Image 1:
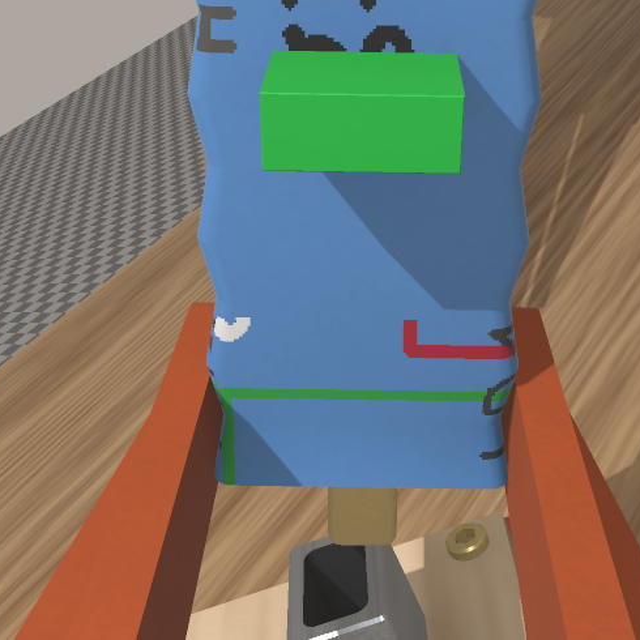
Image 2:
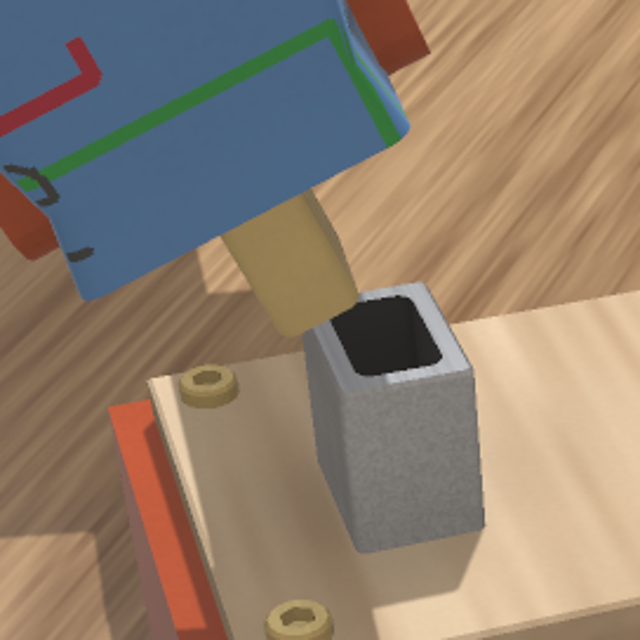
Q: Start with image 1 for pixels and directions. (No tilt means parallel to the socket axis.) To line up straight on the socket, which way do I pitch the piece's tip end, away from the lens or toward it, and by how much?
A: Toward the lens, 8°

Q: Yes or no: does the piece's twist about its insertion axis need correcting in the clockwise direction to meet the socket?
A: No

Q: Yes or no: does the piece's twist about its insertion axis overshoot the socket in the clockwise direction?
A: Yes

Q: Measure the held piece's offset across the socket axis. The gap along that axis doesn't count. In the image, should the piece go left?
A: Yes

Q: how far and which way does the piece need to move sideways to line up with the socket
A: 6.6 mm left

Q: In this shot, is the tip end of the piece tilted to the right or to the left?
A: It's tilted to the left.

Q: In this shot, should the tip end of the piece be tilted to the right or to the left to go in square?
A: It should be tilted to the right.
